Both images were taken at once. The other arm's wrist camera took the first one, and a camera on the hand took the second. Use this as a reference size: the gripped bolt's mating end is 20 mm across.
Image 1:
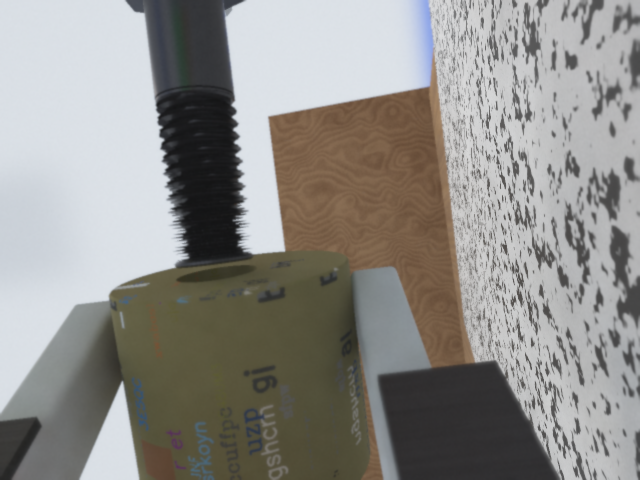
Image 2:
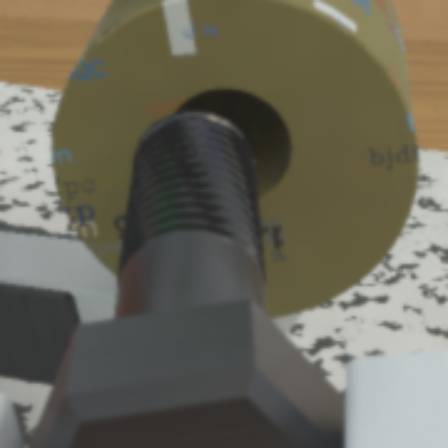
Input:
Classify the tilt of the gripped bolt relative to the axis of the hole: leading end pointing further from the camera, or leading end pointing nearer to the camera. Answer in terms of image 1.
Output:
nearer
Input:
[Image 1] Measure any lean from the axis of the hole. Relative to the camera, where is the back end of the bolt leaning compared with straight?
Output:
Away from the camera
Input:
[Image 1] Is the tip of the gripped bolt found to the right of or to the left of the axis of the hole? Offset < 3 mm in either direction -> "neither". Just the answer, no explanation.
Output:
neither
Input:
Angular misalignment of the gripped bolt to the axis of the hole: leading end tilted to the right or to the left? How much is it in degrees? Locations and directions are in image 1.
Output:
1° left
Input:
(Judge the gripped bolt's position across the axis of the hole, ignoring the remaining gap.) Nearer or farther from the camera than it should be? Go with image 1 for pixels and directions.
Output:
nearer
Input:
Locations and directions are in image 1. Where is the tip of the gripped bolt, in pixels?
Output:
(215, 263)
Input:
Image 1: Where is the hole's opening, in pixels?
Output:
(217, 273)
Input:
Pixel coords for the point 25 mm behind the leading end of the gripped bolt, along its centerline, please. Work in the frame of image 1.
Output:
(203, 163)
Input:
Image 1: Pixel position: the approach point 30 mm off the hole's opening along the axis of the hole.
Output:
(201, 158)
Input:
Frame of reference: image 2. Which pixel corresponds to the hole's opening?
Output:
(228, 147)
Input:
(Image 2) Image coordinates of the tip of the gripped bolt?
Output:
(194, 165)
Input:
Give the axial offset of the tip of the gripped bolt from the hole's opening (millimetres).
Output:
3
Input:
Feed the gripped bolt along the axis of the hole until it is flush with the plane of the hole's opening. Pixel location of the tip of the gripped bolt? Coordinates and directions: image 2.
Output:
(196, 156)
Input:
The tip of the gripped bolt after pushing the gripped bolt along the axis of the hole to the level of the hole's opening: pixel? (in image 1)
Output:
(217, 276)
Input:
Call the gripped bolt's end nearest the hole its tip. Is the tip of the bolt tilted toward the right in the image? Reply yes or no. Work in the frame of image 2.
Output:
no
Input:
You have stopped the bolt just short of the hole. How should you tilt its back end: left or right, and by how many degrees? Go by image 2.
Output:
Left, 5°
